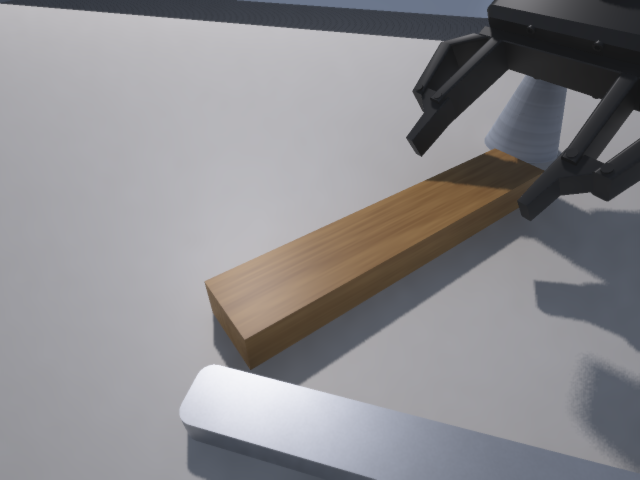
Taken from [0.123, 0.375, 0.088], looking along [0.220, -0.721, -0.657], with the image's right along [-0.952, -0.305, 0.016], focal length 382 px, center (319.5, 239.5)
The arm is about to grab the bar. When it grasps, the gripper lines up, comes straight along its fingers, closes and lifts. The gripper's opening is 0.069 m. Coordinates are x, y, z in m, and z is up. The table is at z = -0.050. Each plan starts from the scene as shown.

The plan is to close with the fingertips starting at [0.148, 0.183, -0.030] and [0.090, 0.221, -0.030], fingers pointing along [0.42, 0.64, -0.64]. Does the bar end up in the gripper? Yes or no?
Yes

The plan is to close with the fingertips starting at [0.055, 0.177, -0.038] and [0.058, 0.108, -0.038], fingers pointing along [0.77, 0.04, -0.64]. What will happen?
It slips out as the fingers close.

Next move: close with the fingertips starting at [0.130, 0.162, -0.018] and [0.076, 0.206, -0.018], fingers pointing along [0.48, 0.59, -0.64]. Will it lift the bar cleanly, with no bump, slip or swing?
No.

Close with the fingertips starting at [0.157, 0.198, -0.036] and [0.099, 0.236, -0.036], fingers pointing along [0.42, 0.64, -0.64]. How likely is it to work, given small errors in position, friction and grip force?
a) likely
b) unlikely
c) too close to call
a

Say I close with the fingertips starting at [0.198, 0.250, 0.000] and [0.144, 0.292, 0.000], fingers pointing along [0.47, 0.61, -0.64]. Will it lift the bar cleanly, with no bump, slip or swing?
No.
